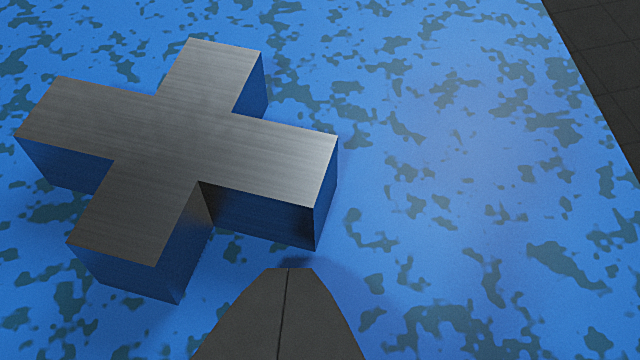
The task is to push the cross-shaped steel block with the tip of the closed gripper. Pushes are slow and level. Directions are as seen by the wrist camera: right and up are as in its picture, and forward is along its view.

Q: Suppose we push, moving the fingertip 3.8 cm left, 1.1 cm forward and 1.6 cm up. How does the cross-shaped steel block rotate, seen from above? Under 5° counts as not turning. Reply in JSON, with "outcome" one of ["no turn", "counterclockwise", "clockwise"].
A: {"outcome": "clockwise"}

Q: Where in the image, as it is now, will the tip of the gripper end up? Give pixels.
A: [160, 215]

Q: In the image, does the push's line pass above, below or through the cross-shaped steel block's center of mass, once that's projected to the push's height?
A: Below it
